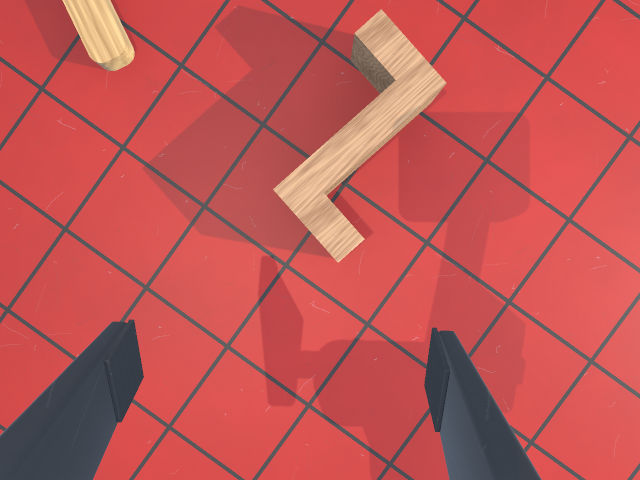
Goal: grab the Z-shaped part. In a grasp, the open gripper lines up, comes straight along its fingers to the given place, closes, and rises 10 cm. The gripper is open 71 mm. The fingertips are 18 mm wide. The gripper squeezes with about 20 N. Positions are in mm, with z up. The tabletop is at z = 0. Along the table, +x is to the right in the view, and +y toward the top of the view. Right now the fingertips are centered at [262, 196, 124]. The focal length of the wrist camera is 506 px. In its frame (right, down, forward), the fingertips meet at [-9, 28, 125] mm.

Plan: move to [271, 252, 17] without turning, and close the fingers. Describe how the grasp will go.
It's held firmly, and lifts cleanly.

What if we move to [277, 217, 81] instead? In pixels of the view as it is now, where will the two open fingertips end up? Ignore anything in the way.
[230, 255] and [446, 261]

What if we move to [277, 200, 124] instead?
[200, 332] and [489, 340]

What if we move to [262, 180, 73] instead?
[193, 362] and [398, 367]

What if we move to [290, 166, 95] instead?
[267, 424] and [501, 431]
